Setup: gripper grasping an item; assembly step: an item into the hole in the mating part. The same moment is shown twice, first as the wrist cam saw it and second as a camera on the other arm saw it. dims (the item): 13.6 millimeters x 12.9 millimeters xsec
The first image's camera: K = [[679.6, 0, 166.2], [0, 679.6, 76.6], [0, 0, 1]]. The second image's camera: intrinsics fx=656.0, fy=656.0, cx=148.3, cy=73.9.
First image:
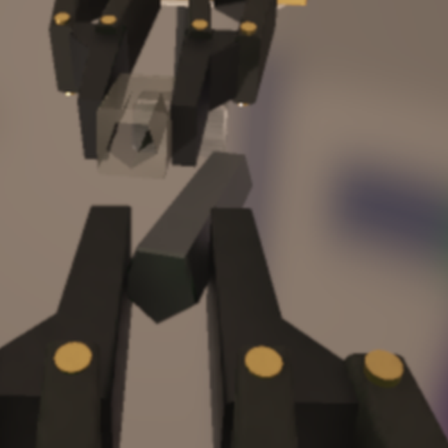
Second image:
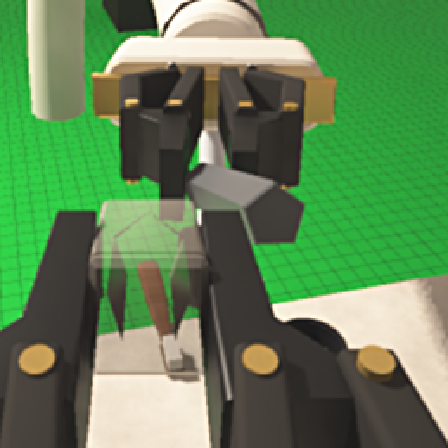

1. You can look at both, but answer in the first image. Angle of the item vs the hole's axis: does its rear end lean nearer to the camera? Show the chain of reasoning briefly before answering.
If it were straight, the item would be seen about 26° from end-on
It's seen about 18° from end-on
Its rear end leans 26 - 18 = 8° nearer to the camera, so its tip points further from the camera
So: yes
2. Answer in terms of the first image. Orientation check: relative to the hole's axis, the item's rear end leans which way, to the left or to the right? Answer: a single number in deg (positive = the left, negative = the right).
10
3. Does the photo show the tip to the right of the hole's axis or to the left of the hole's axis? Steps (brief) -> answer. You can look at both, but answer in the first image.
Tip at (227, 173), hole at (131, 144)
Gap along the axis ≈ 1.6 mm
Pushed straight in, it lands at (228, 171)
Its miss has a component of 100.3 px to the right
Scale that way ≈ 3.74 px/mm
Offset = 100.3 / 3.74 = 26.8 mm
So: right
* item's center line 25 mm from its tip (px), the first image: (210, 201)
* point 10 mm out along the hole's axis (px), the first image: (124, 159)
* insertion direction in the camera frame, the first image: [0.12, -0.30, 0.94]
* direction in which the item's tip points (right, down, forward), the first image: [0.25, -0.12, 0.96]
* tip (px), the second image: (275, 216)
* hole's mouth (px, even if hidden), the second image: (148, 246)
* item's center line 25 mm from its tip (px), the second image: (242, 201)
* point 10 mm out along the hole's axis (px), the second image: (148, 229)
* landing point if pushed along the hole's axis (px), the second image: (276, 218)
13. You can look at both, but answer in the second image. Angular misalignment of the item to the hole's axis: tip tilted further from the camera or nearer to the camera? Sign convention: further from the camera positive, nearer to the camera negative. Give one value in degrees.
-8
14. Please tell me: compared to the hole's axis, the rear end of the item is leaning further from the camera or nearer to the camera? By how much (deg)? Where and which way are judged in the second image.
8° further
